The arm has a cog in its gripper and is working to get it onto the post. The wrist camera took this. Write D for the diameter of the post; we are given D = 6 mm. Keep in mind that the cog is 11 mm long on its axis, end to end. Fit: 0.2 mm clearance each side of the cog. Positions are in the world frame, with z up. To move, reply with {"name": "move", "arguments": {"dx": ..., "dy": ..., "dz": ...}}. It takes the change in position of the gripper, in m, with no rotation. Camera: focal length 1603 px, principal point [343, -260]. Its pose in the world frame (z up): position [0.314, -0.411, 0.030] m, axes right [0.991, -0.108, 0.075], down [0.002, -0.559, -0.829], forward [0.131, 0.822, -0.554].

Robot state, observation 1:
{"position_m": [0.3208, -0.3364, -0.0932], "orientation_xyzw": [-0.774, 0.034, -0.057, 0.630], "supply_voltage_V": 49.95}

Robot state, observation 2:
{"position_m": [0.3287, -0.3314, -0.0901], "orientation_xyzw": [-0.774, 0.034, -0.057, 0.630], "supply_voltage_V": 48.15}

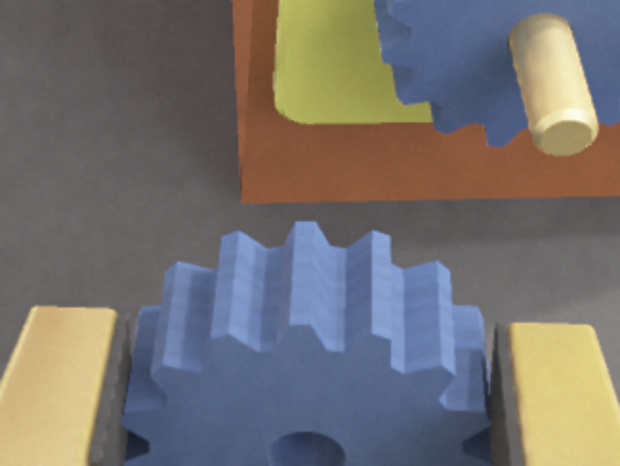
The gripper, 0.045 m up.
{"name": "move", "arguments": {"dx": 0.0000, "dy": 0.0000, "dz": 0.0450}}
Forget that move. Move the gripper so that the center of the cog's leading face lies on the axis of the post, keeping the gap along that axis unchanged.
{"name": "move", "arguments": {"dx": 0.0229, "dy": -0.0005, "dz": 0.0133}}
